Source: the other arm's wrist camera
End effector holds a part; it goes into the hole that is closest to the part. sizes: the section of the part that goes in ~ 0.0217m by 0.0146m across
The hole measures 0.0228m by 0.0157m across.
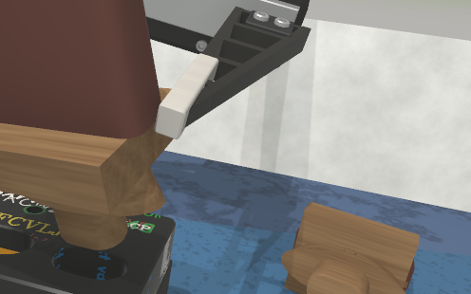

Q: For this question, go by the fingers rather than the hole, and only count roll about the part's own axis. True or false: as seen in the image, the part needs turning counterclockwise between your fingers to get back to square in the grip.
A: True
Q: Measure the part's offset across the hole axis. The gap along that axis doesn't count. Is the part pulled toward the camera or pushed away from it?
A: pushed
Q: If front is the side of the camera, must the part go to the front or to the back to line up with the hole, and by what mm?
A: To the front, 2.7 mm.
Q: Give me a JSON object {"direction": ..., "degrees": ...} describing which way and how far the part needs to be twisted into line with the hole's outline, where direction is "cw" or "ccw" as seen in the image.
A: {"direction": "ccw", "degrees": 11}
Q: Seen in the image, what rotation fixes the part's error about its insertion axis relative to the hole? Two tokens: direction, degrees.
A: anticlockwise 11
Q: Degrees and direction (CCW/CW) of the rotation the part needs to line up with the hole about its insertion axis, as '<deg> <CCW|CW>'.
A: 11 CCW
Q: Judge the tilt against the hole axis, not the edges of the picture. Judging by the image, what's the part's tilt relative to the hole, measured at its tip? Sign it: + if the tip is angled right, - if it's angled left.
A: 15°
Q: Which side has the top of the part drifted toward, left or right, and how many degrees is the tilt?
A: Left, 15°
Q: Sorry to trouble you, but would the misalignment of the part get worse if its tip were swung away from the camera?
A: Yes
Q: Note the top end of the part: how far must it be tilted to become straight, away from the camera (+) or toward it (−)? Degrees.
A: 12°
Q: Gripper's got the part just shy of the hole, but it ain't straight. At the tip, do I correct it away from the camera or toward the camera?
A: Toward
